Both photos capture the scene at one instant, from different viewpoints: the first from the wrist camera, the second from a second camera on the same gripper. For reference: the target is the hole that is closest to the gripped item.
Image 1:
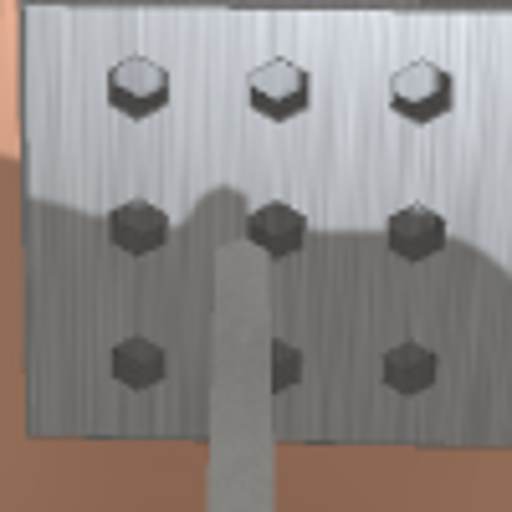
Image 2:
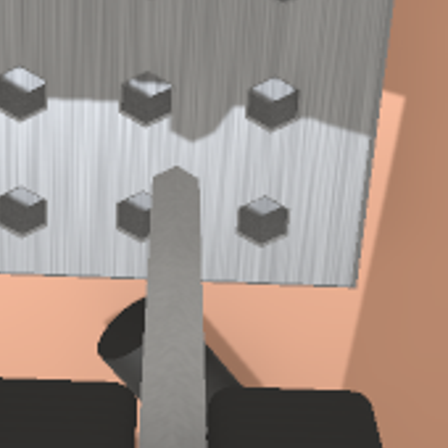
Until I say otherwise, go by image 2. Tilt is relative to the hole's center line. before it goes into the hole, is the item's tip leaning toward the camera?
no
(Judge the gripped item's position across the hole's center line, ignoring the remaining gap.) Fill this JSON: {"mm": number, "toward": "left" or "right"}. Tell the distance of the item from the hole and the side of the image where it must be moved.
{"mm": 3.0, "toward": "left"}
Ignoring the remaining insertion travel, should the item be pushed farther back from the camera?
No.
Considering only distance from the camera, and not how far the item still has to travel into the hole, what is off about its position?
It is too far from the camera
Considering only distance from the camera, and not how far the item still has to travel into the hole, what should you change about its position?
Move it closer to the camera
